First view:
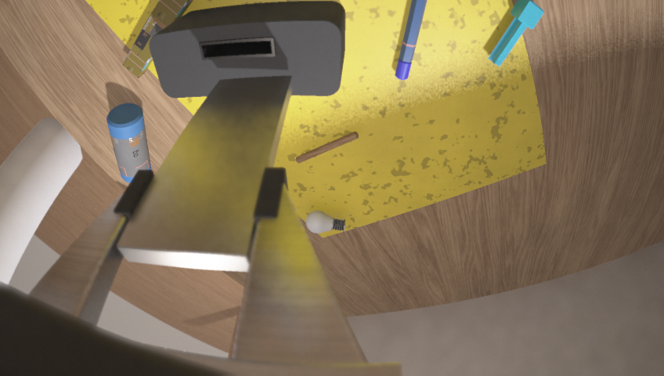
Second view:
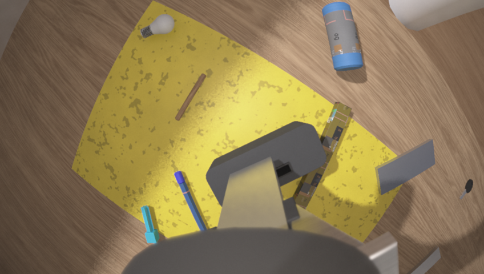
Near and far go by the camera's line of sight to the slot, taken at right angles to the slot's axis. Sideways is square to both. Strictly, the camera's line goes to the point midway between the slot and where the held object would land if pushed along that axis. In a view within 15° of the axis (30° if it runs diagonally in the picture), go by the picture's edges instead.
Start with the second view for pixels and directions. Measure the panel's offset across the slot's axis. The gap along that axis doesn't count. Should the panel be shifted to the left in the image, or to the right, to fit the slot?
It should be shifted to the right.
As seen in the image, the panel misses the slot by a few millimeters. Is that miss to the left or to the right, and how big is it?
To the left, 13 mm
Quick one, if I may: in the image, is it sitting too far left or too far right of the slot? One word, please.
left
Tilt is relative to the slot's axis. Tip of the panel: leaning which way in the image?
Right
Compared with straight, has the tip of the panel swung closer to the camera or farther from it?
closer
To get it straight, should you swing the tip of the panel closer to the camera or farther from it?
farther
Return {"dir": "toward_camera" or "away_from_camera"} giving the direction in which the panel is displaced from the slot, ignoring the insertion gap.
{"dir": "toward_camera"}
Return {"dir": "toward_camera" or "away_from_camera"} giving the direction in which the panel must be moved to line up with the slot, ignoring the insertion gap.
{"dir": "away_from_camera"}
